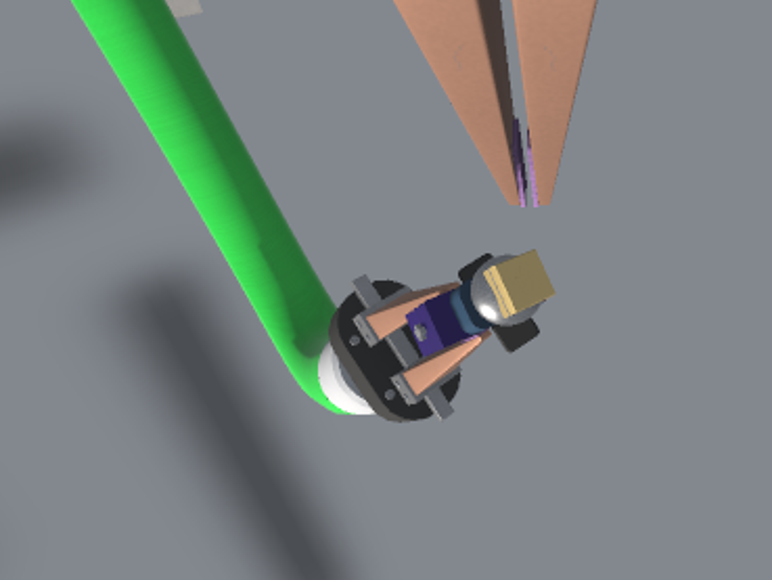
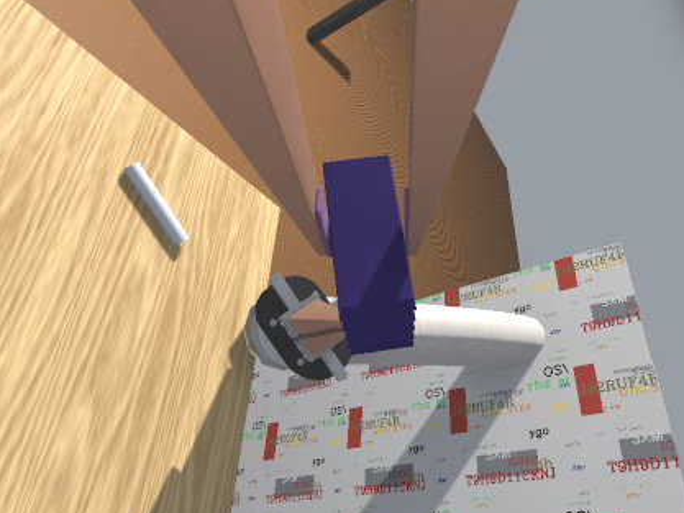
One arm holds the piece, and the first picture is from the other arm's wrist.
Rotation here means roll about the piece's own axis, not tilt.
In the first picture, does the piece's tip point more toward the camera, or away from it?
Toward
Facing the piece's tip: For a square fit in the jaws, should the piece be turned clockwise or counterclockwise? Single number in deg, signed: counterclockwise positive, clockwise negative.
+9
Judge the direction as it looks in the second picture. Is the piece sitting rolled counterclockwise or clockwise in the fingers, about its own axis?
Counterclockwise
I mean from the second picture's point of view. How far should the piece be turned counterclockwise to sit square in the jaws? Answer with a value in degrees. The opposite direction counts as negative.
-9
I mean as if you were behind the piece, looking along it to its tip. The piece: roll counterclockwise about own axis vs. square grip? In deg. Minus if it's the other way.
+9
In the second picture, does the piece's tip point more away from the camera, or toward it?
Away
